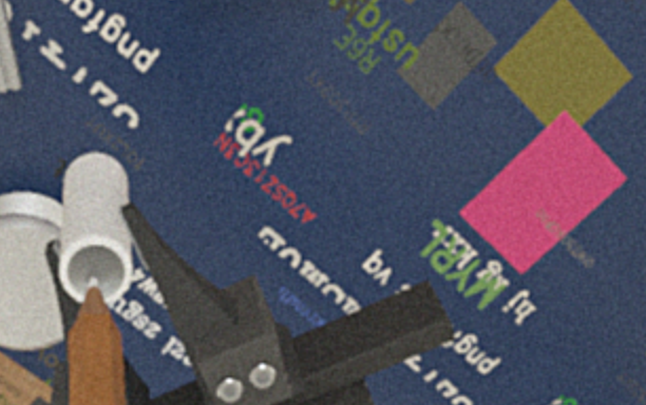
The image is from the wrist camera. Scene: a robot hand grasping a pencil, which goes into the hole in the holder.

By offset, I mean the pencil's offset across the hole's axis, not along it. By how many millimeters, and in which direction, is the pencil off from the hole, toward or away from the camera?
2.9 mm toward the camera

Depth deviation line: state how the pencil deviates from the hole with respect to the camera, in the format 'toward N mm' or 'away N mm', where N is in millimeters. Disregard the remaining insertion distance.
toward 2.9 mm

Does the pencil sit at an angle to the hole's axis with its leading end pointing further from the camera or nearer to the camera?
nearer

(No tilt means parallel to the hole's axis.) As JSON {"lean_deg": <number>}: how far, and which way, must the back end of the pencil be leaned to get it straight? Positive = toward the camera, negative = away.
{"lean_deg": 6}
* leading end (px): (93, 279)
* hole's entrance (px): (96, 272)
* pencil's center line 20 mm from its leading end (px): (95, 336)
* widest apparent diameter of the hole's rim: 59 px
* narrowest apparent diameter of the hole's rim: 55 px
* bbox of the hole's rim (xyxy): [66, 244, 125, 299]
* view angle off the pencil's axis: 32°
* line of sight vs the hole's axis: 26°
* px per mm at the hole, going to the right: 4.6
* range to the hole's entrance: 24.0 cm
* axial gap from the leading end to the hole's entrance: 0.92 cm
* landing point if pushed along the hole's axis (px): (93, 259)
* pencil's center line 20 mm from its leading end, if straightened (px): (93, 327)
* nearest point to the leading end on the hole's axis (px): (96, 292)
